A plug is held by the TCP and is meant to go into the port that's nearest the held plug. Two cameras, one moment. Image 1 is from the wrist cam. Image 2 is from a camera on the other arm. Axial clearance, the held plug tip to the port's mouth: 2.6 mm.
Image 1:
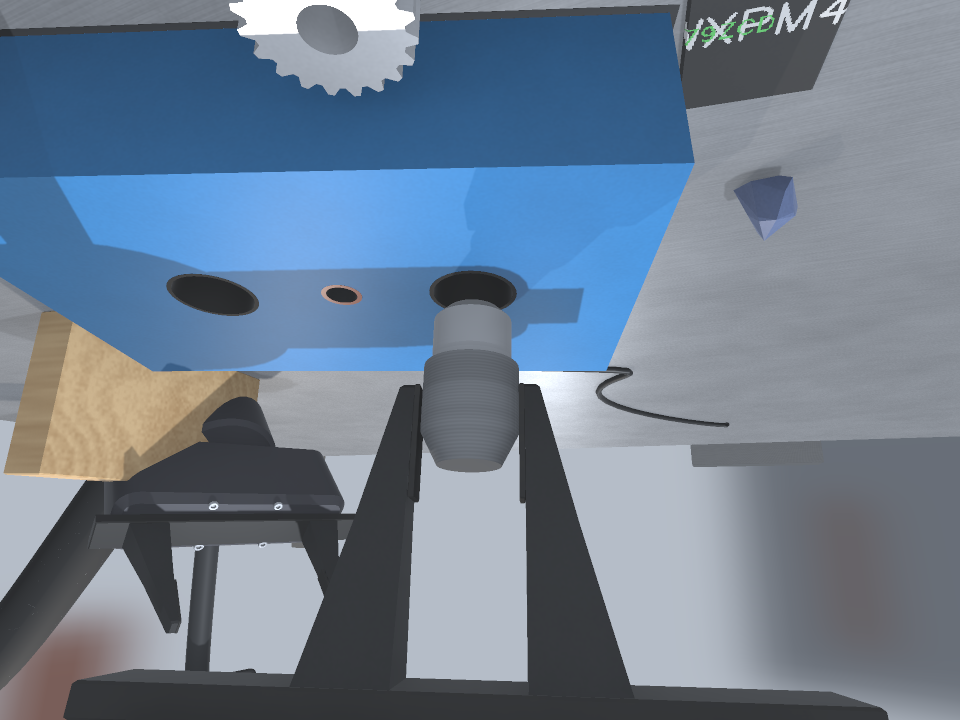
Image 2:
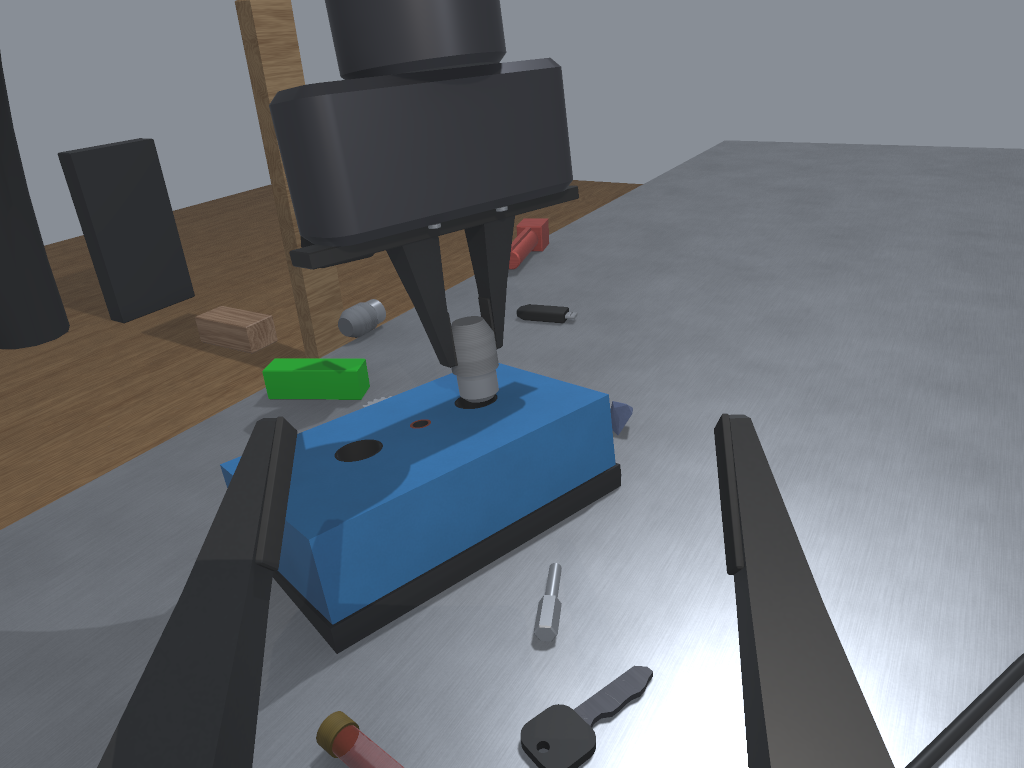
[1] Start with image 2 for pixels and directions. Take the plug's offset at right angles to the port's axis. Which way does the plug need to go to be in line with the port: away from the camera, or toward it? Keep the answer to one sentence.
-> It needs to go away from the camera.
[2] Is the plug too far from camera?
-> No
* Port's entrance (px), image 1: (473, 293)
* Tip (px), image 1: (473, 312)
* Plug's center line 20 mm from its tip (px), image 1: (470, 393)
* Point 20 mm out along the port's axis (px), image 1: (470, 376)
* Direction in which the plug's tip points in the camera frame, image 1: [0.02, -0.92, 0.39]
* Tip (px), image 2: (480, 397)
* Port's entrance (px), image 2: (476, 400)
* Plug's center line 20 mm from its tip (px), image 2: (473, 355)
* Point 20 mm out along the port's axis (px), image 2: (469, 359)
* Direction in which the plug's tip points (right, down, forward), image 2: [0.14, 0.92, 0.36]
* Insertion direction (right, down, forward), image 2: [0.14, 0.92, 0.36]
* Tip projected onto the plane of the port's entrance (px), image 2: (481, 402)
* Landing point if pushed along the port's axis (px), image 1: (473, 302)
